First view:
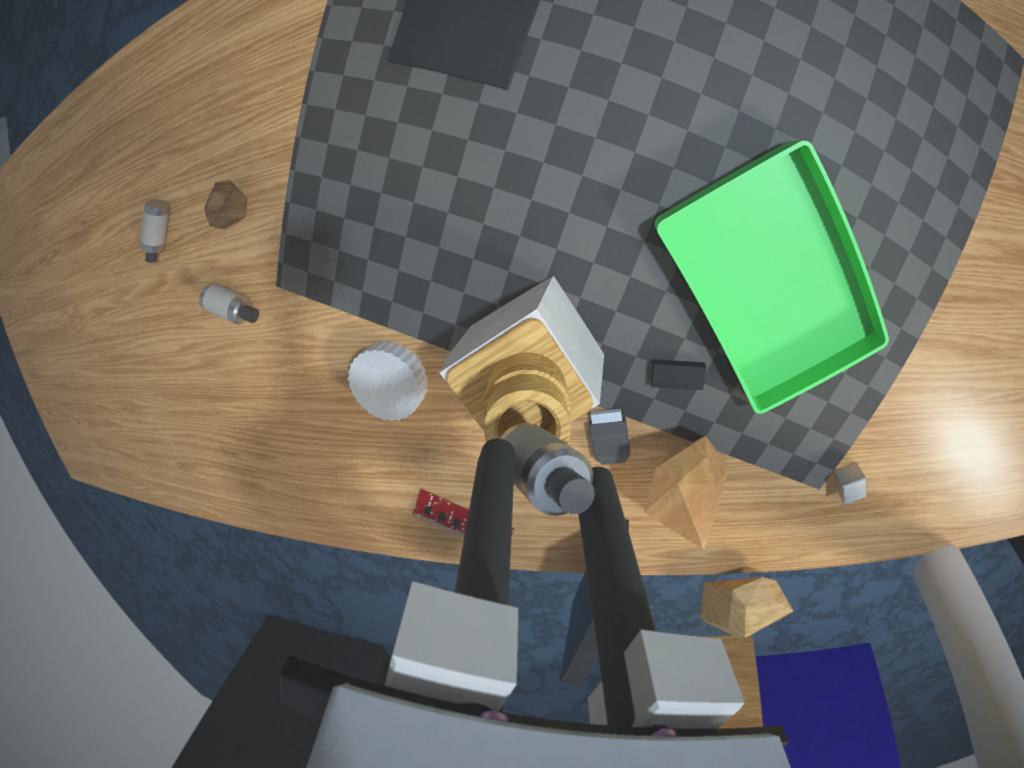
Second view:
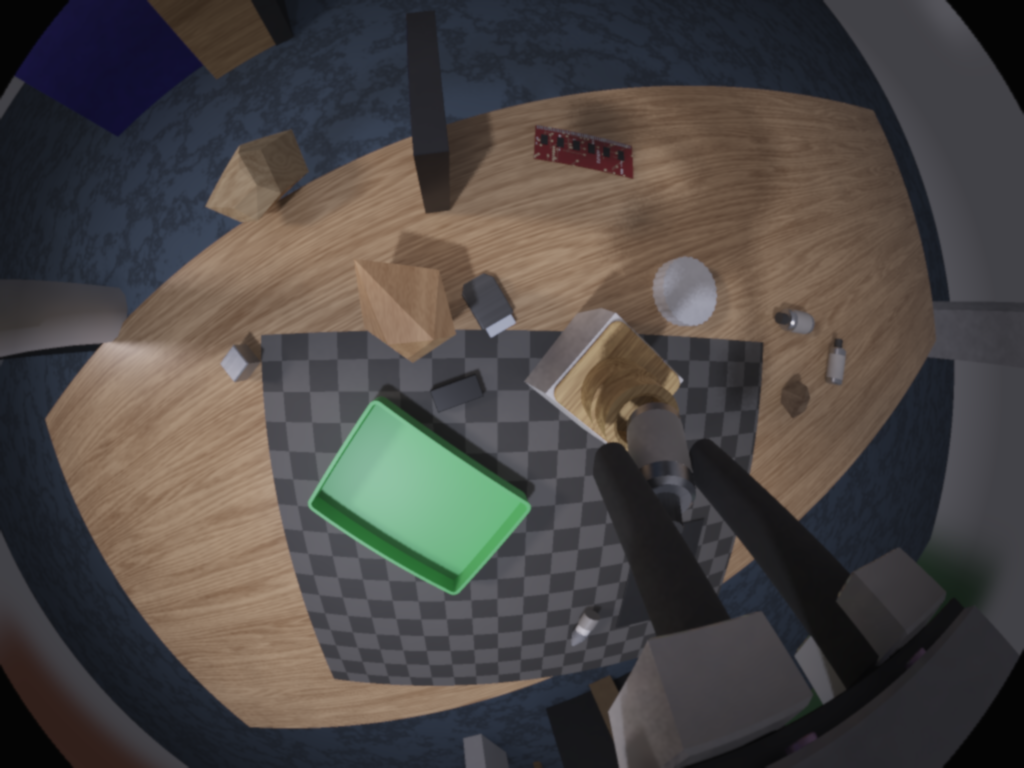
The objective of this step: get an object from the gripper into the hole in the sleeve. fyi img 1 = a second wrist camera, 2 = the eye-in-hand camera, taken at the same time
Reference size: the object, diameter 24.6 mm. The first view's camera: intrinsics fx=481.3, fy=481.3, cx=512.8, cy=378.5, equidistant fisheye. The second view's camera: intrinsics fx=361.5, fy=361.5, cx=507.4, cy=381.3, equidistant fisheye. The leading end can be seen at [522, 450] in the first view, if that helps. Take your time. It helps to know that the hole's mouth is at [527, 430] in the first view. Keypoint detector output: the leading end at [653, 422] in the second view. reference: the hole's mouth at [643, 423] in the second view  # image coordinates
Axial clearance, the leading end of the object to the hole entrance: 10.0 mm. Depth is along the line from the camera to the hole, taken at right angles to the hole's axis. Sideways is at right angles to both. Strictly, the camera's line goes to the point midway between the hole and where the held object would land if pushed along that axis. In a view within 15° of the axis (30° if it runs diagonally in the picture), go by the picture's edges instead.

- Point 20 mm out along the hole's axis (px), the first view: [527, 452]
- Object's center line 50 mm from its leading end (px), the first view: [568, 489]
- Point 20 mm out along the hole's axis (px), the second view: [659, 441]
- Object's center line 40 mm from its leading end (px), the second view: [662, 491]
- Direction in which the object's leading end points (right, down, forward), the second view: [0.22, -0.54, 0.81]
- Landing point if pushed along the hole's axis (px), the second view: [645, 413]
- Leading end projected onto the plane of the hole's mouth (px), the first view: [523, 439]
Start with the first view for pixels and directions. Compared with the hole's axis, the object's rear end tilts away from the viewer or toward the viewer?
Toward
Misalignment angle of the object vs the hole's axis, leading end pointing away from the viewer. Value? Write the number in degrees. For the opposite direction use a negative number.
13.1
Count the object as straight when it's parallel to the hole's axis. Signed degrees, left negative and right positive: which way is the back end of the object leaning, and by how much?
+17.7°
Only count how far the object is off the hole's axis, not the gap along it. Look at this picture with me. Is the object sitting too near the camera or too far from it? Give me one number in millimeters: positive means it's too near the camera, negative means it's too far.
-4 mm
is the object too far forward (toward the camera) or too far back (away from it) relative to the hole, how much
too far back, 4 mm
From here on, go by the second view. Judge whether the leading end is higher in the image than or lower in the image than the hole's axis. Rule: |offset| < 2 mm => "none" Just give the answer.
Higher
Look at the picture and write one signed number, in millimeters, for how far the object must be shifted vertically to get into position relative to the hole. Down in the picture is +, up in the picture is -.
+4 mm
